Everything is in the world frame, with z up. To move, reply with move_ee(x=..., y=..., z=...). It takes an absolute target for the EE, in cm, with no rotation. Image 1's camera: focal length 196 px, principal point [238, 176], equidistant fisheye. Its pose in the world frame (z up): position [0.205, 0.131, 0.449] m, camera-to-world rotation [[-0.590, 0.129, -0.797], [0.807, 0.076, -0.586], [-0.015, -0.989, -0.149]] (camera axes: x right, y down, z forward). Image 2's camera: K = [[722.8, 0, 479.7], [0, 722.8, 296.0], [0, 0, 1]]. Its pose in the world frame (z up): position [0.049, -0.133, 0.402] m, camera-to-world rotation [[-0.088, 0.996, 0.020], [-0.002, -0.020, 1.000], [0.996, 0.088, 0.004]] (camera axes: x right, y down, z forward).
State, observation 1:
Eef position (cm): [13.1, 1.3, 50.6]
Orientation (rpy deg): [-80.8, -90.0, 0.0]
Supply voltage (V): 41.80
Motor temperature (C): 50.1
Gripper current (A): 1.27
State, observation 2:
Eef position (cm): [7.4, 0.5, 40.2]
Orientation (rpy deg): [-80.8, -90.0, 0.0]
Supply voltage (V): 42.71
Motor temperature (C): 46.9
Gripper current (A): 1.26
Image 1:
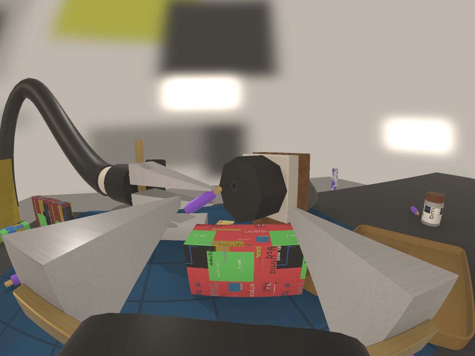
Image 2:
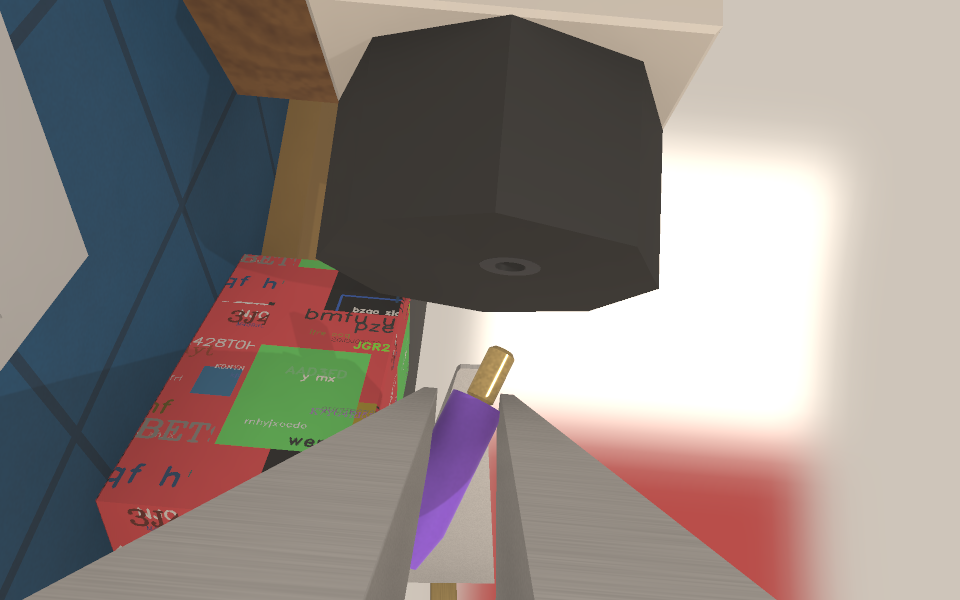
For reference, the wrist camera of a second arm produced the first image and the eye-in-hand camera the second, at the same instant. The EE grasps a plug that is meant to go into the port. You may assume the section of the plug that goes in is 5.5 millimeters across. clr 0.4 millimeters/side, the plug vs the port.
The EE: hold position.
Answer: move_ee(x=7.4, y=0.5, z=40.2)
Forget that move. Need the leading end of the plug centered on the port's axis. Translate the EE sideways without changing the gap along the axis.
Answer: move_ee(x=7.4, y=0.5, z=40.2)
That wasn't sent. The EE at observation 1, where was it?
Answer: [13.1, 1.3, 50.6]
